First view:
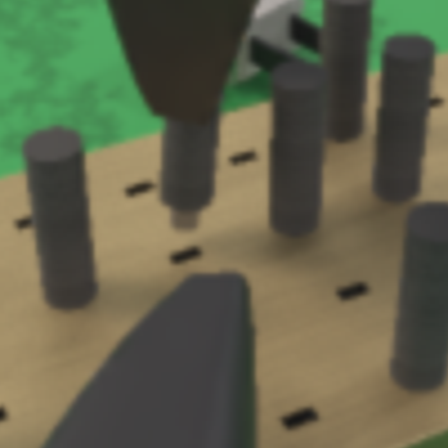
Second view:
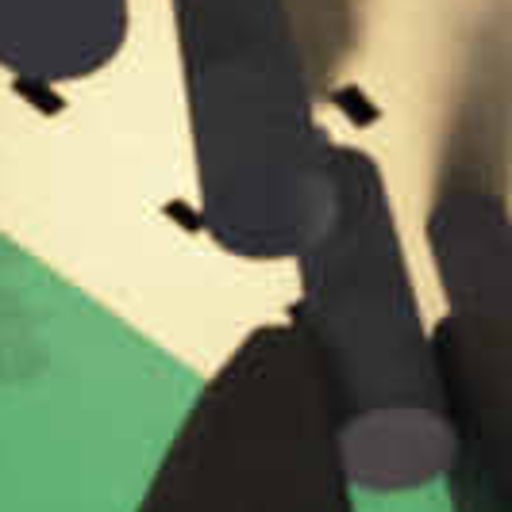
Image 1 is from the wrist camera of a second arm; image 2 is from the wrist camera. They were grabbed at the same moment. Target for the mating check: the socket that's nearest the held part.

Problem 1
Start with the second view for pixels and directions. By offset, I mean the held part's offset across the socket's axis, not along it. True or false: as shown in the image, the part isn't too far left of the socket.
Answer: False
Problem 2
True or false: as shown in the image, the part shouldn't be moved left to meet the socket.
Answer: True
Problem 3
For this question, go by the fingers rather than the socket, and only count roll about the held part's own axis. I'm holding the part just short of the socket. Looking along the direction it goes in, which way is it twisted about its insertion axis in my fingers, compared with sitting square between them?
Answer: Counterclockwise
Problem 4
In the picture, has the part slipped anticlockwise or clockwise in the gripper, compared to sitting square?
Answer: anticlockwise
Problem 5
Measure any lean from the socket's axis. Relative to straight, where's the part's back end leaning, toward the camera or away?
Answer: It's leaning toward the camera.
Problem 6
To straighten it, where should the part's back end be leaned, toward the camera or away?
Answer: It should be leaned away from the camera.
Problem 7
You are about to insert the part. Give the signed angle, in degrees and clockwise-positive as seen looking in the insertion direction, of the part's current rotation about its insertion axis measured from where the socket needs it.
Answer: +12°
